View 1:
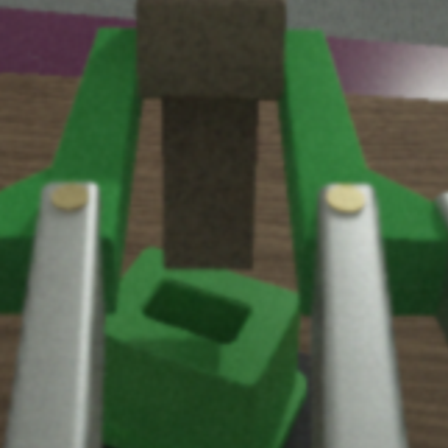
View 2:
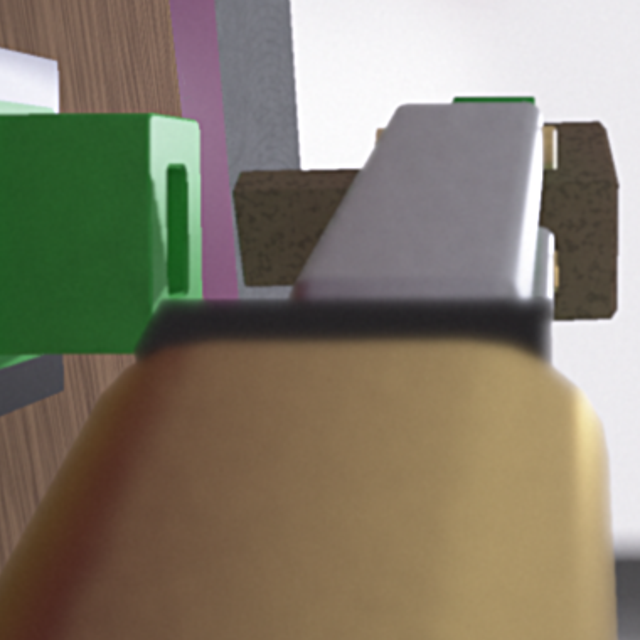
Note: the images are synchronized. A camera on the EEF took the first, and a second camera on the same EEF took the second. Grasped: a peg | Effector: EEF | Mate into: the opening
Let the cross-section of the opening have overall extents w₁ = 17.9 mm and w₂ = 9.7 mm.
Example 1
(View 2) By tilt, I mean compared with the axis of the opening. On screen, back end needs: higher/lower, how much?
Lower, 1.6°

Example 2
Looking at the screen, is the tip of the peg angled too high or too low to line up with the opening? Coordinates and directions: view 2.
Too low

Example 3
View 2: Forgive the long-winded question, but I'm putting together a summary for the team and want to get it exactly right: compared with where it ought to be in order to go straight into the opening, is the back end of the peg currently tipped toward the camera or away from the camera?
Away

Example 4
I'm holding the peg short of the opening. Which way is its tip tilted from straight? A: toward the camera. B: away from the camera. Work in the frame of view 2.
A

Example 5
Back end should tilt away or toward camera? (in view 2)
toward

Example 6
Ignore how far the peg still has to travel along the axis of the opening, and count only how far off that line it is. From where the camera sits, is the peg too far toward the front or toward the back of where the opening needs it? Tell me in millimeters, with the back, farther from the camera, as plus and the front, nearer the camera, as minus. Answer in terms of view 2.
+5.1 mm

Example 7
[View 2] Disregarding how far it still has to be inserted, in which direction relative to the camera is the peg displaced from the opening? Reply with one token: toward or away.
away

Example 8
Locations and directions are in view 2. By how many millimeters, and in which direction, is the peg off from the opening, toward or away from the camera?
5.1 mm away from the camera
